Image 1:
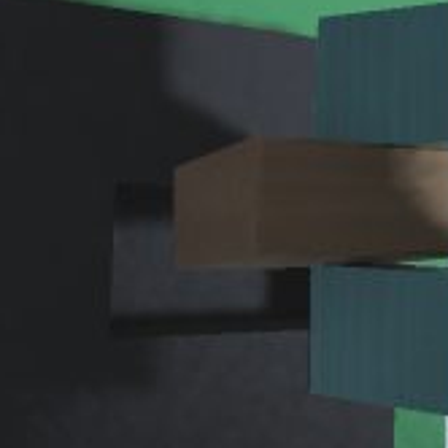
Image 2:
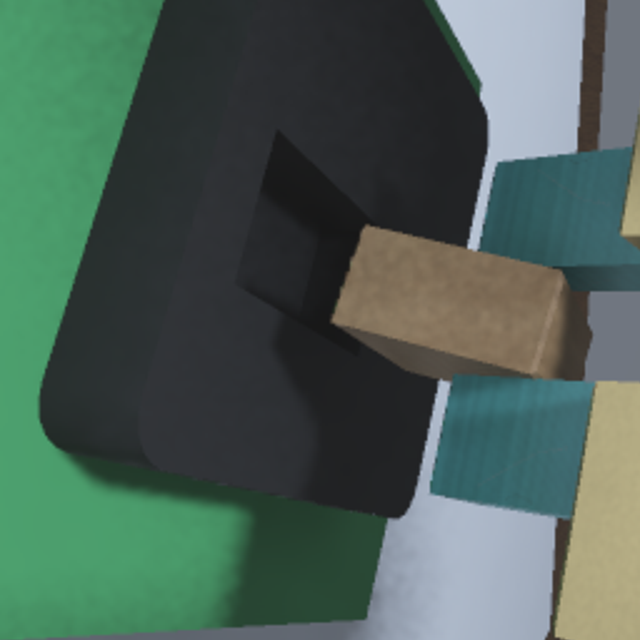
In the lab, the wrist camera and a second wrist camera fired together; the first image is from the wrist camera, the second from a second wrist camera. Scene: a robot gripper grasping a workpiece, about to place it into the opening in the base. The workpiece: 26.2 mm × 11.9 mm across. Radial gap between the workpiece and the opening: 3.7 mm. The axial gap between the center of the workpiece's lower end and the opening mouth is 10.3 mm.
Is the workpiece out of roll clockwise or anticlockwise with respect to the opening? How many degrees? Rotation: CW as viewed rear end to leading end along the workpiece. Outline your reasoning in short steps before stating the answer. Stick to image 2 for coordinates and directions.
Across its leading end, its midline runs from [370, 343] to [397, 264]
Matched to the opening, that would run from [369, 343] to [397, 264]
So it's rolled about 1° anticlockwise
=> anticlockwise, 1°
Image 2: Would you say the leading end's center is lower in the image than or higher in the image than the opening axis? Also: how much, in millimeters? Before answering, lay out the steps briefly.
Leading end at [383, 303], opening at [321, 255]
Gap along the axis ≈ 10.3 mm
Pushed straight in, it lands at [311, 295]
Its miss has a component of 40.9 px toward the bottom of the picture
Scale that way ≈ 7.62 px/mm
Offset = 40.9 / 7.62 = 5.4 mm
=> lower, 5.4 mm
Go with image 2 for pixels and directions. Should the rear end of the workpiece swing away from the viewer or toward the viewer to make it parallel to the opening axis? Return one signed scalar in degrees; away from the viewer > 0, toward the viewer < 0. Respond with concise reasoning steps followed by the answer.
Leading end at [383, 303]
20 mm back along its center line: [531, 341]
If it were straight, that would be at [534, 320]
The difference has a component of 1.0 px away from the viewer
At about 2.27 px/mm, that's 1.0 / 2.27 = 0.4 mm
Its rear end leans asin(0.4 / 20) = 1° that way, so its leading end points toward the viewer
=> -1
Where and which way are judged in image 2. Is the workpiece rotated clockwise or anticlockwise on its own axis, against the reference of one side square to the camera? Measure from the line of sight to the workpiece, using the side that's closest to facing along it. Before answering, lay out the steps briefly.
Across its leading end, its midline runs from [370, 343] to [397, 264]
Square to the camera, that would run from [373, 345] to [394, 262]
So it's rolled about 11° clockwise
=> clockwise
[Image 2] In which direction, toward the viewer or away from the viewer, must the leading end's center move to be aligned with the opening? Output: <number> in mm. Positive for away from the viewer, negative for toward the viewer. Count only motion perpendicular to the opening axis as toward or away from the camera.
1.6
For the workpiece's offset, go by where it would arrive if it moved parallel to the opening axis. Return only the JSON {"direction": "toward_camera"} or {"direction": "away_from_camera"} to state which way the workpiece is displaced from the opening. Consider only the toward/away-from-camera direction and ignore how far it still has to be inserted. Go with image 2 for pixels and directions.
{"direction": "toward_camera"}
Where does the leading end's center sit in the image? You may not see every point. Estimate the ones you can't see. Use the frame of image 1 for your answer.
[274, 220]
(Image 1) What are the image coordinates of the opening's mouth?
[236, 260]
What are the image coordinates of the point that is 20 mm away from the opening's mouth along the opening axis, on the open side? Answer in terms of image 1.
[312, 270]
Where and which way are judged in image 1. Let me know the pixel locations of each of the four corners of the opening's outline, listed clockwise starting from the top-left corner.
[115, 181], [347, 192], [342, 328], [109, 338]
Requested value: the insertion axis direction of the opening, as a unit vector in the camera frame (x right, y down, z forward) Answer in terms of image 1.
[-0.56, 0.00, 0.83]
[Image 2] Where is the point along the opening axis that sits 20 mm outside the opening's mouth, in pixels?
[464, 269]
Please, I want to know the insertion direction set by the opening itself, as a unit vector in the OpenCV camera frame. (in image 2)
[-0.96, -0.11, 0.27]
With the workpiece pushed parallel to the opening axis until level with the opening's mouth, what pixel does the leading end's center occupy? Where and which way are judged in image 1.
[238, 218]
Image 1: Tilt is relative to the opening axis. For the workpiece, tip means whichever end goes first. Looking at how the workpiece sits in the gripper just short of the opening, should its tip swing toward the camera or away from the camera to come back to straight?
Its tip should swing 4° toward the camera.
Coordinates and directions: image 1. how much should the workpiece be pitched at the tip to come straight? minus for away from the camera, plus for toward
+4°
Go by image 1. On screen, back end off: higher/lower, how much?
Higher, 6°
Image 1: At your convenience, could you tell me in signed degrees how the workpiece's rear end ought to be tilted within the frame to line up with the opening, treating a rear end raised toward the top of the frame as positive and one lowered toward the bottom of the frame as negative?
-6°
